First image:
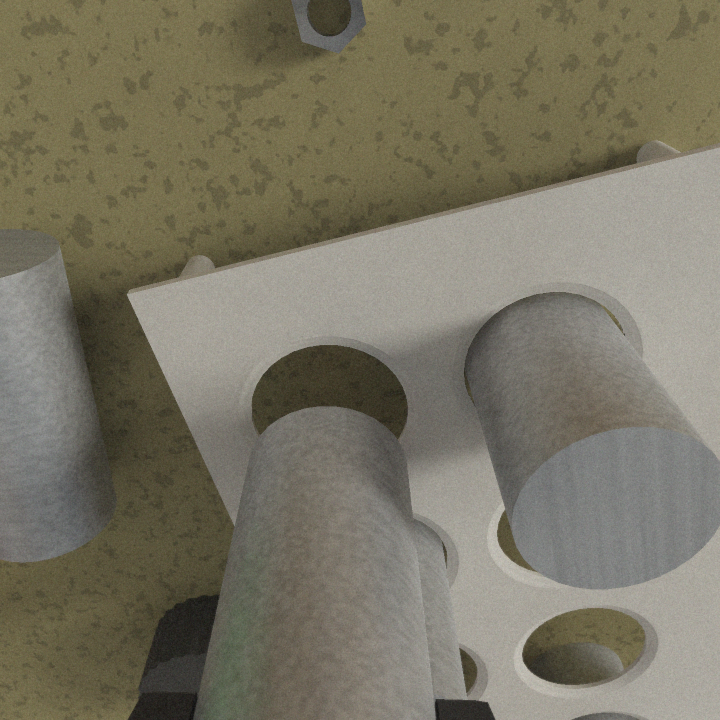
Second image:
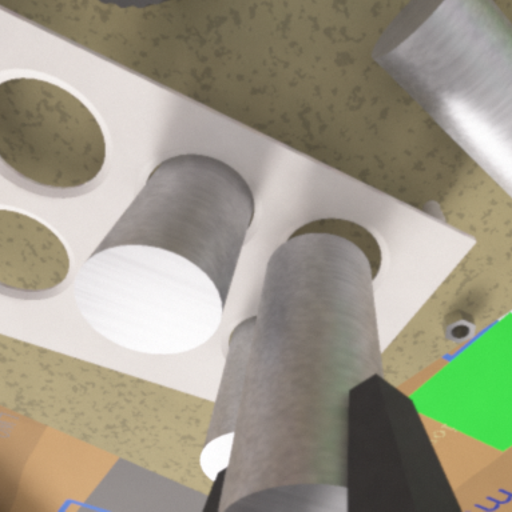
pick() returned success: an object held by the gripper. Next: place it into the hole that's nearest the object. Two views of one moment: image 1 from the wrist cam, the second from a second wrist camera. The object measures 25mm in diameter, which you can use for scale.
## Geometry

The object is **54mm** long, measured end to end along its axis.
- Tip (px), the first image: (328, 472)
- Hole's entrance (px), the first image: (329, 417)
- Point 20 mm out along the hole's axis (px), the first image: (325, 497)
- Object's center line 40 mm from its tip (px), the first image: (316, 713)
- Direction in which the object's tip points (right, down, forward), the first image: [-0.01, -0.49, 0.87]
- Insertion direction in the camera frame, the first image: [-0.01, -0.49, 0.87]
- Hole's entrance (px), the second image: (331, 262)
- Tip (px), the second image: (318, 276)
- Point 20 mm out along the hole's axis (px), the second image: (331, 319)
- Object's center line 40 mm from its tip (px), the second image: (312, 437)
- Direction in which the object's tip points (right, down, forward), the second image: [-0.01, -0.50, 0.87]
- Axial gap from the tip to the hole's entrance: 9 mm
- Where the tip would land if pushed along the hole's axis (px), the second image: (319, 253)
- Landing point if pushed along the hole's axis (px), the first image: (329, 438)
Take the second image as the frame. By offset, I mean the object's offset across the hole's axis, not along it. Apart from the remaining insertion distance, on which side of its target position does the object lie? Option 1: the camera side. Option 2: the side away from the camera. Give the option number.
1
